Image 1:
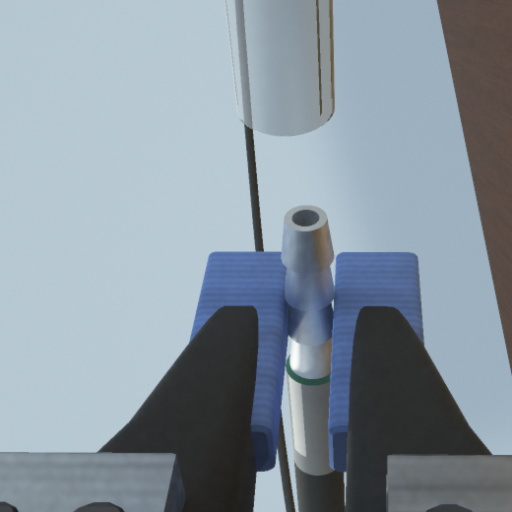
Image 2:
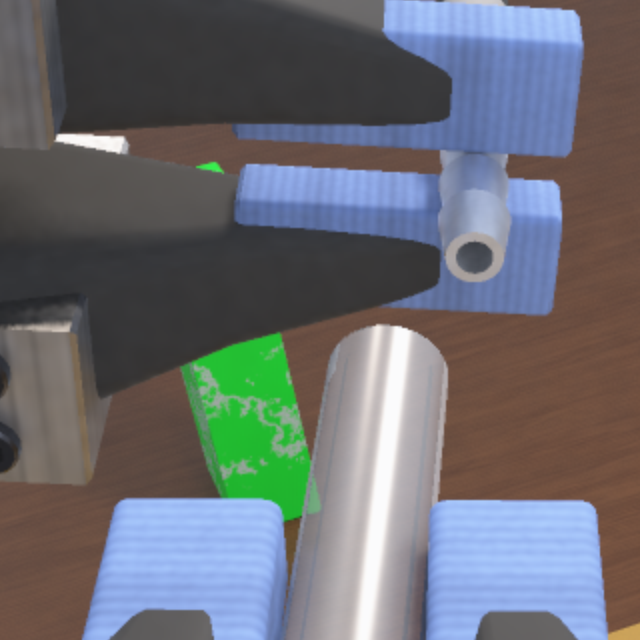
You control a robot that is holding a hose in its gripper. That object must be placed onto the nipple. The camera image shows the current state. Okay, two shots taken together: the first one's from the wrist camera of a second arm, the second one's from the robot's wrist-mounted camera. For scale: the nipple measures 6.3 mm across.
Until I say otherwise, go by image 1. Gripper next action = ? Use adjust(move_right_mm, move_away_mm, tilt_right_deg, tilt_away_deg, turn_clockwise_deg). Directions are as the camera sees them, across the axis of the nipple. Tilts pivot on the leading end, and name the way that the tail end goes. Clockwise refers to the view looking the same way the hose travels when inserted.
adjust(1.3, 6.5, 0, 3, 0)
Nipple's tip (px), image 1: (305, 217)
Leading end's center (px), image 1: (286, 110)
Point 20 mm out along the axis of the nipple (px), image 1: (296, 53)
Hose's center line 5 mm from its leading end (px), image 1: (282, 62)
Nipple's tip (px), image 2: (474, 257)
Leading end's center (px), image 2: (388, 372)
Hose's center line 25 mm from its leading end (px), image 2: (358, 604)
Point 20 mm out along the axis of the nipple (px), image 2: (475, 403)
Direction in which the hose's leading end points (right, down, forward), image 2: [0.04, -0.68, 0.73]
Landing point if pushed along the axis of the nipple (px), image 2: (395, 246)
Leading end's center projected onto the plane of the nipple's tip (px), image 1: (296, 255)
